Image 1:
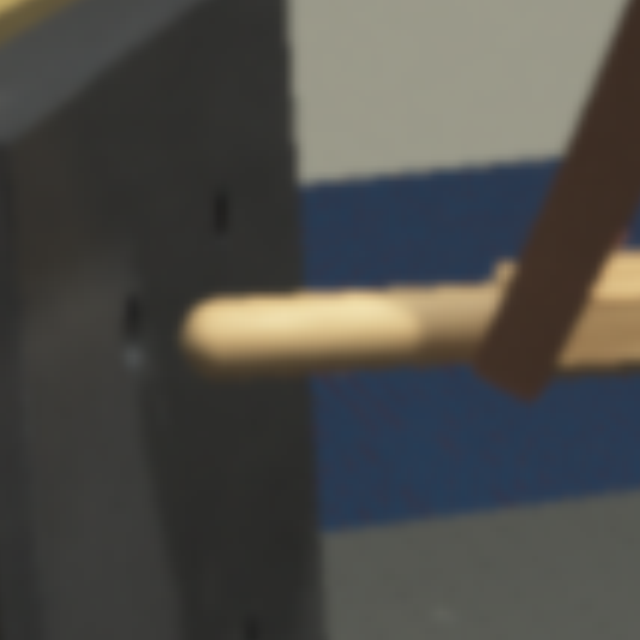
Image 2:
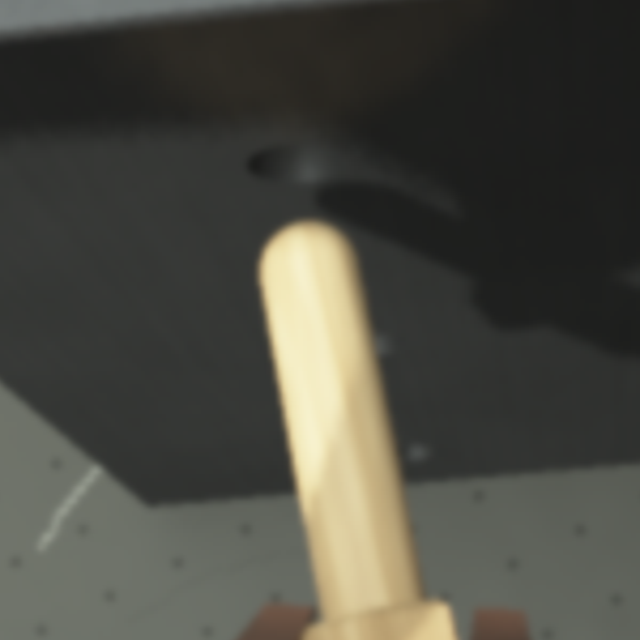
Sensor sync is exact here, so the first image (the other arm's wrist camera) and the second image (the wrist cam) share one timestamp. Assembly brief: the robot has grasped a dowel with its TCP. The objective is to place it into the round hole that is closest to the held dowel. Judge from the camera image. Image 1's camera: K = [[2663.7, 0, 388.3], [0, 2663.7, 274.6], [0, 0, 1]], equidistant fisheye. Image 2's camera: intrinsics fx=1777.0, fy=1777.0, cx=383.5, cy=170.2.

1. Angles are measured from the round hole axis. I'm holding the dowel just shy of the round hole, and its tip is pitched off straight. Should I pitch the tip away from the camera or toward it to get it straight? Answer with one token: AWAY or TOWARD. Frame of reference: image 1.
AWAY
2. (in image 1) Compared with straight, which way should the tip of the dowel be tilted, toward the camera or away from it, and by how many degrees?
Away from the camera, 7°
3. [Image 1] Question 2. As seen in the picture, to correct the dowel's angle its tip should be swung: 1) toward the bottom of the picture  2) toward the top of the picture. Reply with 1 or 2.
2
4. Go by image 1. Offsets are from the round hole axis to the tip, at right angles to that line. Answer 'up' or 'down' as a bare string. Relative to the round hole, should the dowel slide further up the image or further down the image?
up
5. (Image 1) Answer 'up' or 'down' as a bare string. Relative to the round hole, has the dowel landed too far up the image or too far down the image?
down
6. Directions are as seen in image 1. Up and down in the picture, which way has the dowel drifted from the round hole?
Down
